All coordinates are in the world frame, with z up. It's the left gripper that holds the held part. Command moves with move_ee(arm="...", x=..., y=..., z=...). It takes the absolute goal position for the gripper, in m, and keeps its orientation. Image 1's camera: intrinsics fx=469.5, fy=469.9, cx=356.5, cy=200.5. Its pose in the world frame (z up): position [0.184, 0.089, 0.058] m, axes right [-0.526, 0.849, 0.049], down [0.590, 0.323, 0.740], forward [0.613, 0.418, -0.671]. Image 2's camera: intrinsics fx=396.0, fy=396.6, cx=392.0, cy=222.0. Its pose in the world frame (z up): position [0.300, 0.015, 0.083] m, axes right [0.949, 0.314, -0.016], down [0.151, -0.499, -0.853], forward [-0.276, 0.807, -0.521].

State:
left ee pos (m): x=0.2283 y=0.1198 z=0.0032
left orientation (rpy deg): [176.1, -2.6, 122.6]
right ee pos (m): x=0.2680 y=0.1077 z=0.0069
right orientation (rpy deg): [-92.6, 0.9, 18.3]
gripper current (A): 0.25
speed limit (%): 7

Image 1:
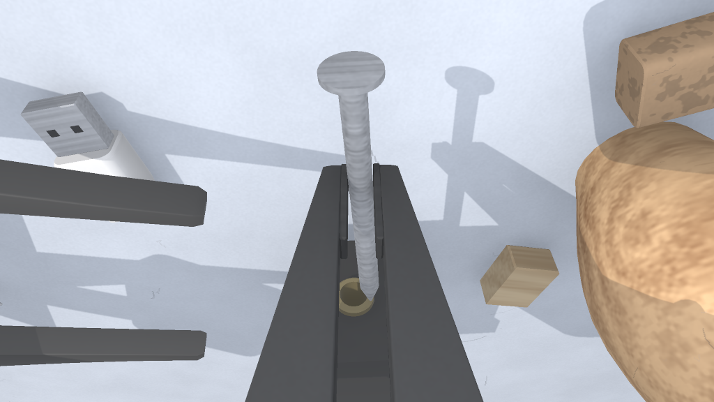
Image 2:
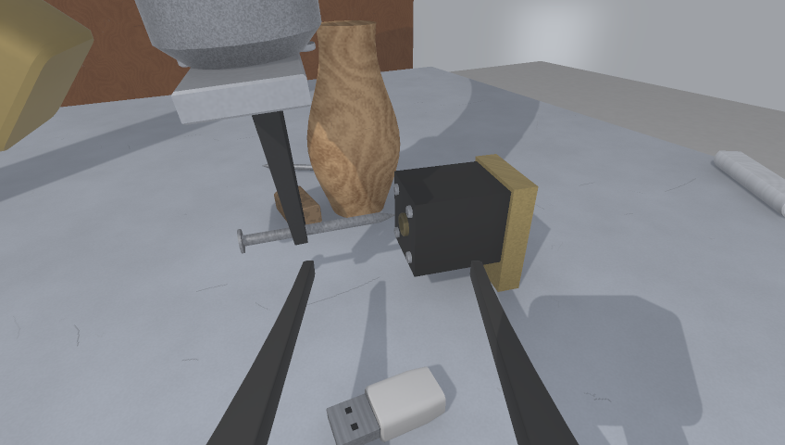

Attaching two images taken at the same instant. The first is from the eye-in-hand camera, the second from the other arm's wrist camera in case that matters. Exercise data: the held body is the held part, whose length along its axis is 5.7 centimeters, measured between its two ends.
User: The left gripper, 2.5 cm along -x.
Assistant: move_ee(arm="left", x=0.2033, y=0.1198, z=0.0032)
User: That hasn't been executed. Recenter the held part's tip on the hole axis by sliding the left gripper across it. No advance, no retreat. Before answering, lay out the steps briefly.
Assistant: Now at x=0.2283 y=0.1198 z=0.0032
Move by x=0.0019 y=-0.0030 z=-0.0027
x: 0.2283 + 0.0019 = 0.2302
y: 0.1198 - 0.0030 = 0.1168
z: 0.0032 - 0.0027 = 0.0005
=> move_ee(arm="left", x=0.2302, y=0.1168, z=0.0005)
